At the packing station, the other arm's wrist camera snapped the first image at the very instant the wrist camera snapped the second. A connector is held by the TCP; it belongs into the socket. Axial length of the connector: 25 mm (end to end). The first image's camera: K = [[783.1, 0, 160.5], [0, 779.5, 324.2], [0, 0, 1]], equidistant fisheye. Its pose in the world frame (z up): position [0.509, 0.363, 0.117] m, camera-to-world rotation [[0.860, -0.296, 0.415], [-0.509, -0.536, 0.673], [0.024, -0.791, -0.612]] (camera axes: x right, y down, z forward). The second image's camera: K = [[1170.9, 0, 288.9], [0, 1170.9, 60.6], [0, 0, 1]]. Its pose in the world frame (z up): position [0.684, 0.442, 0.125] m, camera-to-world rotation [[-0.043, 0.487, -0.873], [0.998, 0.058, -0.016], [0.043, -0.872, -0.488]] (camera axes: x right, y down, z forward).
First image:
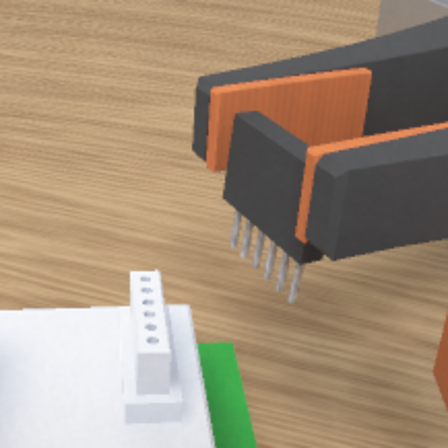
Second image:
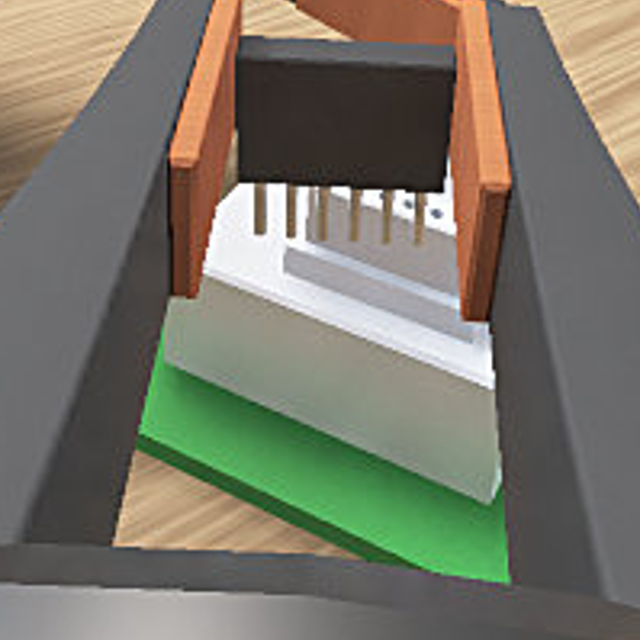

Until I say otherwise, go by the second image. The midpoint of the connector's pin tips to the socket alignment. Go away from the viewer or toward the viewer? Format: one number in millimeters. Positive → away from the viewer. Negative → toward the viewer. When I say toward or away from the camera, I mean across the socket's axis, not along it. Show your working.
The second image: bottom at [338, 237], socket at [398, 199]
The first image: bottom at [261, 272], socket at [149, 307]
Let g be the gap along the axis, d the offset away from the second image's camera, and s the offset to the right in the second image
s ≈ -6.6 mm
In the second image it looks -5.0 mm out along the axis: 0.81 g + 0.58 d + 0.02 s = -5.0
In the first image it looks 18.6 mm across the axis (right is positive): -0.9 d - 0.44 s = 18.6
Solving: g = 6.5 mm, d = -17.4 mm
Answer: 17.4
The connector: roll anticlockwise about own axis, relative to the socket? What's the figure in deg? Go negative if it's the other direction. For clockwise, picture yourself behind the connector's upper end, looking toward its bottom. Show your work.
Across its bottom, its midline runs from [255, 232] to [421, 242]
Matched to the socket, that would run from [266, 211] to [414, 265]
So it's rolled about 24° anticlockwise
Answer: 24
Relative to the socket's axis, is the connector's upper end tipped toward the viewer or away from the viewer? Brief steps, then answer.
Bottom at [338, 237]
20 mm back along its center line: [344, 88]
If it were straight, that would be at [350, 82]
The difference has a component of 5.9 px toward the viewer
At about 4.91 px/mm, that's 5.9 / 4.91 = 1.2 mm
Its upper end leans asin(1.2 / 20) = 3° that way, so its bottom points away from the viewer
Answer: toward
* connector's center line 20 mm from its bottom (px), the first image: [281, 165]
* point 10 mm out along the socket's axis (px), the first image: [150, 257]
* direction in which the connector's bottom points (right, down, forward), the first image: [-0.09, 0.79, 0.61]
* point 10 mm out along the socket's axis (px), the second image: [405, 133]
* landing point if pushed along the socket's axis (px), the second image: [334, 282]
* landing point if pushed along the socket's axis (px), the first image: [257, 303]
